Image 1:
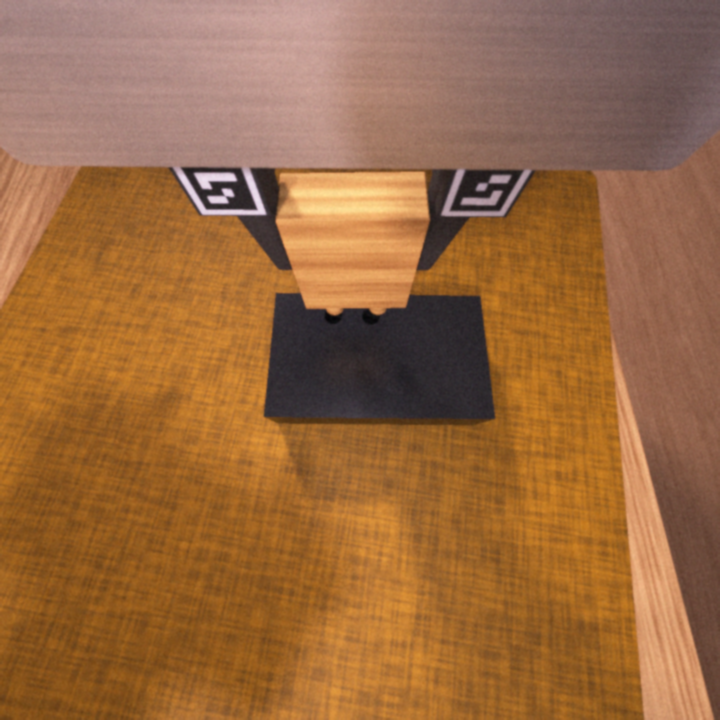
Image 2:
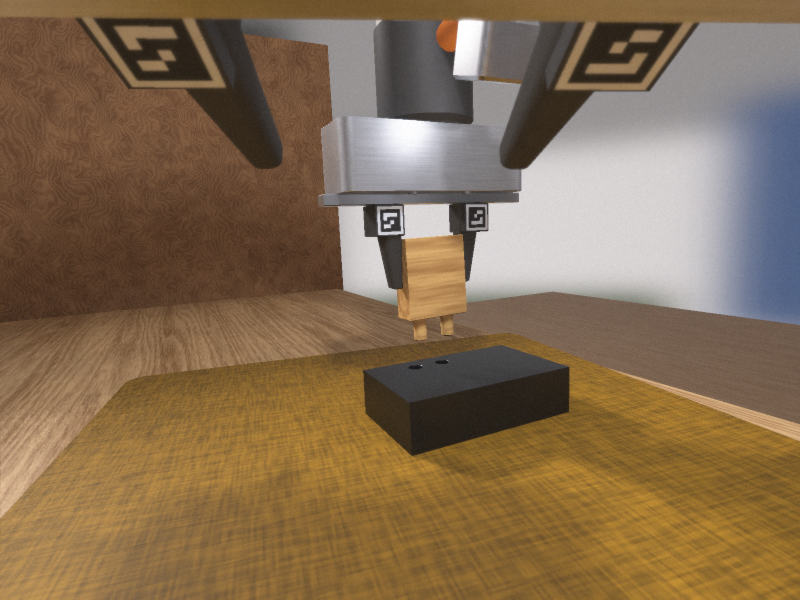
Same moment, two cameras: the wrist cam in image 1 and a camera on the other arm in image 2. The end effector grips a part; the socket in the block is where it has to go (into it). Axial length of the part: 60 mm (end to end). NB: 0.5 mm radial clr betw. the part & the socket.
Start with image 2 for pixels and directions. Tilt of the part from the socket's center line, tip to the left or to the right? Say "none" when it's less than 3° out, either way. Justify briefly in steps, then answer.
Tip at (434, 337)
50 mm back along its center line: (429, 254)
If it were straight, that would be at (431, 254)
The difference has a component of 2.4 px to the left
At about 1.71 px/mm, that's 2.4 / 1.71 = 1.4 mm
Its tail end leans asin(1.4 / 50) = 2° that way, so its tip points to the right
=> none
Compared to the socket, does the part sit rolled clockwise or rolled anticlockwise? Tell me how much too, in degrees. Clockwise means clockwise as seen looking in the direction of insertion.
anticlockwise, 1°
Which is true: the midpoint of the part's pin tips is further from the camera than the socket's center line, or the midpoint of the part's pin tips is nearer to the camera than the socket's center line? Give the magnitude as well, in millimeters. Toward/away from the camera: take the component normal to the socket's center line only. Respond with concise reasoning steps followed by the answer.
Image 2: tip at (434, 337), socket at (429, 364)
Image 1: tip at (356, 307), socket at (352, 316)
Let g be the gap along the axis, d the offset away from image 2's camera, and s the offset to the right in image 2
s ≈ 3.9 mm
In image 2 it looks 16.3 mm out along the axis: 0.96 g + 0.29 d = 16.3
In image 1 it looks 3.8 mm out along the axis: 0.43 g + 0.78 d - 0.46 s = 3.8
Solving: g = 17.8 mm, d = -2.6 mm
=> nearer, 2.6 mm
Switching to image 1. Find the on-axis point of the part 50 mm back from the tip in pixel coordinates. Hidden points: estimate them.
(353, 223)
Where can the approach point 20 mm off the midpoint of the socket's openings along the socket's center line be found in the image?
(351, 295)
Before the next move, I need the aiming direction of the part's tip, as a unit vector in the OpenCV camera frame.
[0.01, 0.32, 0.95]
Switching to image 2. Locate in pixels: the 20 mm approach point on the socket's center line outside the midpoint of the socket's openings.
(427, 332)
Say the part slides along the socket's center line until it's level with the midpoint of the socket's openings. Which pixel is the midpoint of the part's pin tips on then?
(435, 365)
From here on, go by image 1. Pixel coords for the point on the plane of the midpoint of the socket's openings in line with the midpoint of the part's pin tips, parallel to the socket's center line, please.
(356, 324)
